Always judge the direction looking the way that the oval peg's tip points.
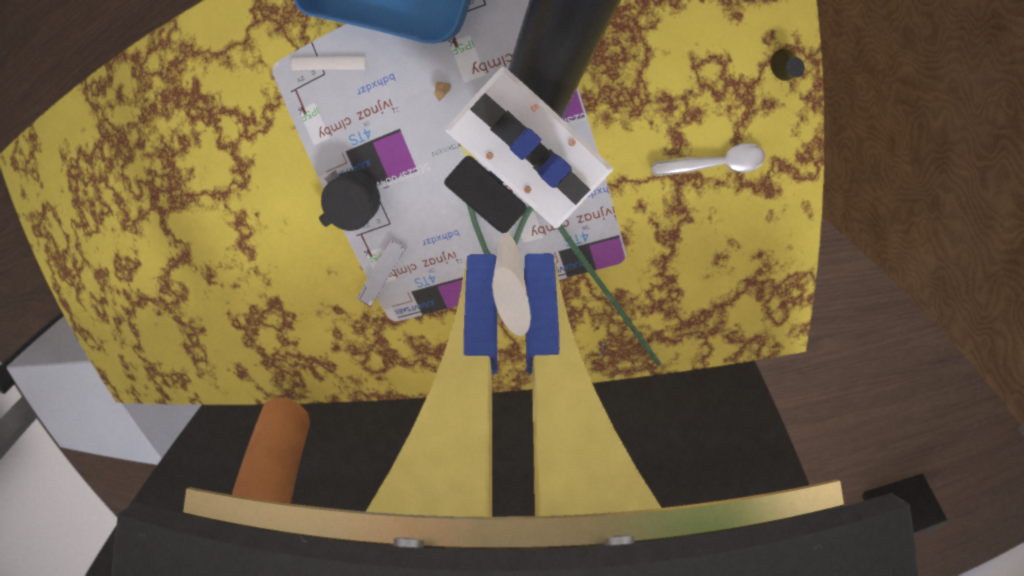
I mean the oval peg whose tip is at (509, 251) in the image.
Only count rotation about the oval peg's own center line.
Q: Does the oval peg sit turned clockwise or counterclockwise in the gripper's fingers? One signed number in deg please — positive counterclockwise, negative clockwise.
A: +17
